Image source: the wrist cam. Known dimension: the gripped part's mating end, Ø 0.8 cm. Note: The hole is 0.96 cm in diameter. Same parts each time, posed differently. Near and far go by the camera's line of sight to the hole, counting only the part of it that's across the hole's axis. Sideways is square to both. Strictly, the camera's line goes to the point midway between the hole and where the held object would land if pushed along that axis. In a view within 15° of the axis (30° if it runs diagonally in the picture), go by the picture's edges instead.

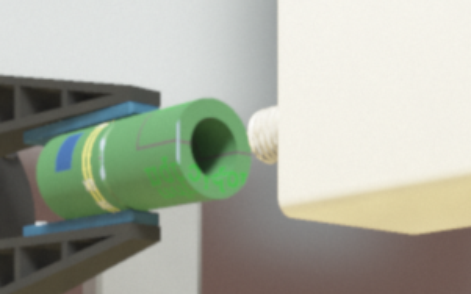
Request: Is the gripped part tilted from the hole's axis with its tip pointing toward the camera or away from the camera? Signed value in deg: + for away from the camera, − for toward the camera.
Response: 0

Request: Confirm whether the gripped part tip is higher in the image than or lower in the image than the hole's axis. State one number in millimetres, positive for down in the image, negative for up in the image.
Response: 0

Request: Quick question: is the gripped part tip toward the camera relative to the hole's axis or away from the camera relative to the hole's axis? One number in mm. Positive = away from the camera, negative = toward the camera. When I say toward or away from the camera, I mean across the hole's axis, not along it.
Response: 0

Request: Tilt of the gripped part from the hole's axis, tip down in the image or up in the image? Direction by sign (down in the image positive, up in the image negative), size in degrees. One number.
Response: 0

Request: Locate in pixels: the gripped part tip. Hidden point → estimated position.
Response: [266, 137]

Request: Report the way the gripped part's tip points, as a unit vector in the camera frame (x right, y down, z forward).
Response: [-0.72, 0.00, 0.70]

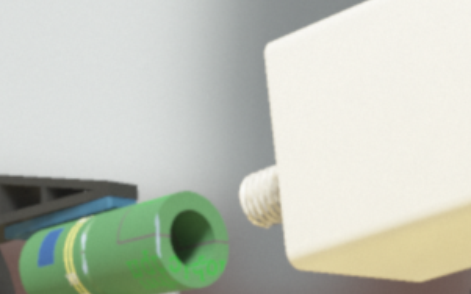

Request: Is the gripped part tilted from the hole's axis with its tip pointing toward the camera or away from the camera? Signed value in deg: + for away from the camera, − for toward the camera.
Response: -2

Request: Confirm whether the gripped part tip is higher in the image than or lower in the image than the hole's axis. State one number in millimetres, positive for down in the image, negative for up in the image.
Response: -3

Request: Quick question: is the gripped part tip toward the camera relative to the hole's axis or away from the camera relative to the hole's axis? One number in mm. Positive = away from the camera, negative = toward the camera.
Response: -3

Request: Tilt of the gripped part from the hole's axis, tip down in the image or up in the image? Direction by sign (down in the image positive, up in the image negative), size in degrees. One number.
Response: +4

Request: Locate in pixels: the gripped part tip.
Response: [258, 201]

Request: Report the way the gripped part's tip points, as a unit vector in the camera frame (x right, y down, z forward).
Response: [-0.74, 0.15, 0.66]

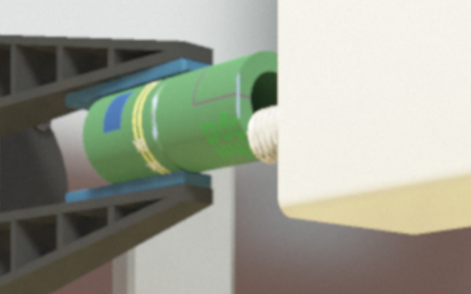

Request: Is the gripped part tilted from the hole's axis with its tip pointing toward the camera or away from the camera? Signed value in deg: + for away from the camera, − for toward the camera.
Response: 0

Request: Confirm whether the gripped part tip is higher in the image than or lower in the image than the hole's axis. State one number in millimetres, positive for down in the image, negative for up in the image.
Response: +4

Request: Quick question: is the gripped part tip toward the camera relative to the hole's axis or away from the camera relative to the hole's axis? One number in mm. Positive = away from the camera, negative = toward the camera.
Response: -3

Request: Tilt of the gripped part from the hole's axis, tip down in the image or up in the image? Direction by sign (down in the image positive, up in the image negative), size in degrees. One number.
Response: 0

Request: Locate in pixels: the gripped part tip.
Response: [266, 137]

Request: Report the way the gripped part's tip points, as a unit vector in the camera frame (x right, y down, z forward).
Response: [-0.72, 0.00, 0.70]

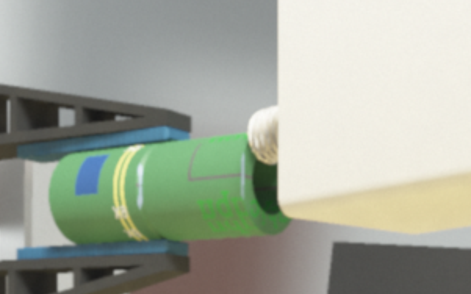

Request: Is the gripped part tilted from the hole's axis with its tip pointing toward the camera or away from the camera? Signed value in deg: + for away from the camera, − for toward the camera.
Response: +12

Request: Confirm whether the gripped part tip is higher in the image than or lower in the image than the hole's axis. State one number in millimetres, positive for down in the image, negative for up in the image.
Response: -7

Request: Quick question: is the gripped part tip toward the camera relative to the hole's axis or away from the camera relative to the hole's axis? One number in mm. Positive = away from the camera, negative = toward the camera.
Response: -2

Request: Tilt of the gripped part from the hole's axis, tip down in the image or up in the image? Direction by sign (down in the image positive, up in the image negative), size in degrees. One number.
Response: +3

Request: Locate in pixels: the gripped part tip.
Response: [266, 137]

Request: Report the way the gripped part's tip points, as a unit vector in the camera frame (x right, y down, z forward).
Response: [-0.72, 0.00, 0.70]

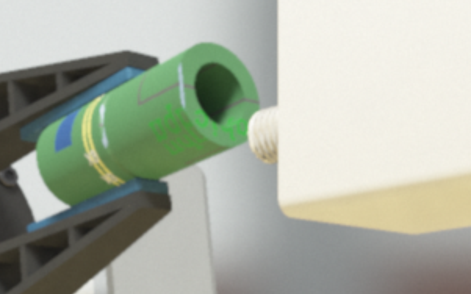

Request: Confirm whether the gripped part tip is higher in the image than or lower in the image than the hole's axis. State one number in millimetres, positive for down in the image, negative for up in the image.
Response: +8

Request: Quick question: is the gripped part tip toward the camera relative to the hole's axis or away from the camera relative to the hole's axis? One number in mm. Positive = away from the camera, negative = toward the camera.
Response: +2

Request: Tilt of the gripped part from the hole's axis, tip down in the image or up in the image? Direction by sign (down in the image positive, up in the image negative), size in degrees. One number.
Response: -7

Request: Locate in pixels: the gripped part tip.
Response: [266, 137]

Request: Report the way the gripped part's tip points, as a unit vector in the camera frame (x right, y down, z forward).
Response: [-0.72, 0.00, 0.70]

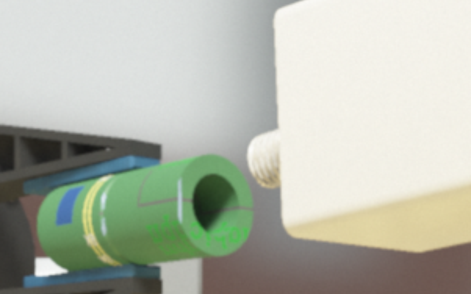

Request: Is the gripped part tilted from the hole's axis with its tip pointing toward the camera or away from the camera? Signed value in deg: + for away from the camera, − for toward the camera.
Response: -1

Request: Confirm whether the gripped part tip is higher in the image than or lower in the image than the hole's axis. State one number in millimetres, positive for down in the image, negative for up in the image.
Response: -5

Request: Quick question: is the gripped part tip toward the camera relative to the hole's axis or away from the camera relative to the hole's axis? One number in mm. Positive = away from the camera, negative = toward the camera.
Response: +2

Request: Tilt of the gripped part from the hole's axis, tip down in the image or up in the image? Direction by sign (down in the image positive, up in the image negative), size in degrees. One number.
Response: +3

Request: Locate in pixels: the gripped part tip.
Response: [266, 162]

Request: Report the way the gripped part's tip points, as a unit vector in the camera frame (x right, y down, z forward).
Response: [-0.72, 0.06, 0.70]

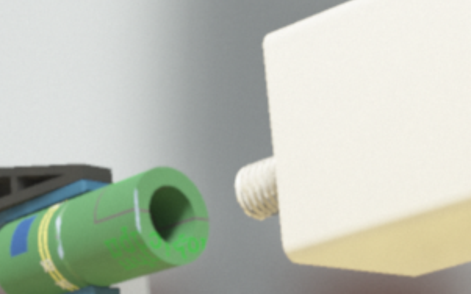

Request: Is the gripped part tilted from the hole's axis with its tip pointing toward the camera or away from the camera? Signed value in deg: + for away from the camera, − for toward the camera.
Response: 0

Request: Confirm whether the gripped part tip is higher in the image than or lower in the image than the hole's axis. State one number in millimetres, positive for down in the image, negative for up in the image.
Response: +1

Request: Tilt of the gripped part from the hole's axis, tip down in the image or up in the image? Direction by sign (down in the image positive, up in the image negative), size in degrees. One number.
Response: 0

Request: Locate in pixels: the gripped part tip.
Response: [253, 193]

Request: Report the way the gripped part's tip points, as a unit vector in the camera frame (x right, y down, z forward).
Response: [-0.75, 0.13, 0.65]

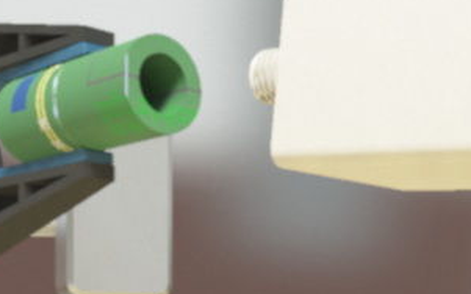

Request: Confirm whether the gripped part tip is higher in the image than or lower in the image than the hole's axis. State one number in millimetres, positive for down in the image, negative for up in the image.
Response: +3

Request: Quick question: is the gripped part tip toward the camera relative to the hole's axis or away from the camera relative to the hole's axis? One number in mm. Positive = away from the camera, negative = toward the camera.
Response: +3

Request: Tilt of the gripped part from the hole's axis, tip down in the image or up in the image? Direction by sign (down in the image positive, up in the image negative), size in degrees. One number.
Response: -7

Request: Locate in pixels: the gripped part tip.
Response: [268, 77]

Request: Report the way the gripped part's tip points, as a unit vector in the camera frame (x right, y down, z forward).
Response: [-0.71, -0.13, 0.69]
